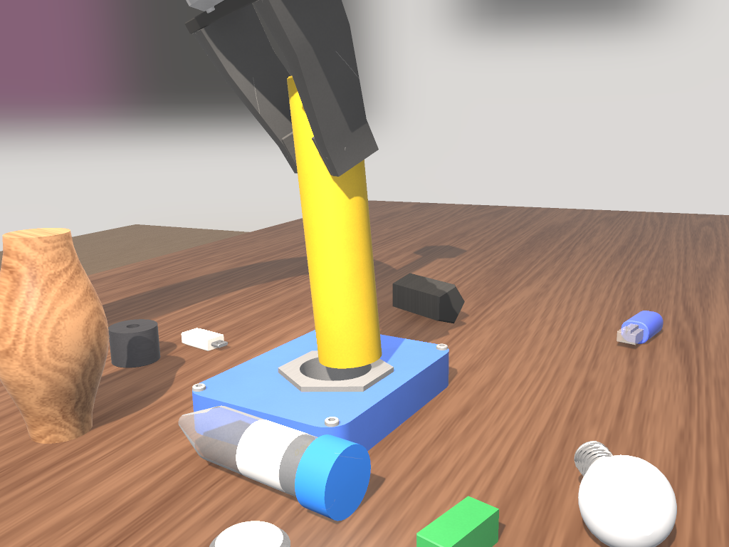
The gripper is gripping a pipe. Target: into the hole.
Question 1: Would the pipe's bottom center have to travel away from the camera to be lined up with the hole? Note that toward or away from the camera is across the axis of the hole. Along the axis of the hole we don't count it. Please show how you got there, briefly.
Bottom at [350, 356], hole at [335, 367]
Gap along the axis ≈ 3.0 mm
Pushed straight in, it lands at [350, 362]
Its miss has a component of 4.8 px away from the camera
Scale that way ≈ 0.7 px/mm
Offset = 4.8 / 0.7 = 6.9 mm
Answer: No
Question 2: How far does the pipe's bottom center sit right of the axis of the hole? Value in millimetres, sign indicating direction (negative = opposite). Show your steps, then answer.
Bottom at [350, 356], hole at [335, 367]
Gap along the axis ≈ 3.0 mm
Pushed straight in, it lands at [350, 362]
Its miss has a component of 14.9 px right
Scale that way ≈ 1.98 px/mm
Offset = 14.9 / 1.98 = 7.5 mm
Answer: 7.5
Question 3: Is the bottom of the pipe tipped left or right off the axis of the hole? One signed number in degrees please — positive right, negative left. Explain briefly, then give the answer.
Bottom at [350, 356]
50 mm back along its center line: [340, 260]
If it were straight, that would be at [348, 260]
The difference has a component of 7.8 px left
At about 2.03 px/mm, that's 7.8 / 2.03 = 3.8 mm
Its top leans asin(3.8 / 50) = 4° that way, so its bottom points right
Answer: 4
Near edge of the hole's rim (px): [335, 380]
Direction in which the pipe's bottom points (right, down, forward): [0.09, 0.97, 0.23]
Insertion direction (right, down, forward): [0.01, 0.97, 0.22]
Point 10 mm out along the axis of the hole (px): [335, 348]
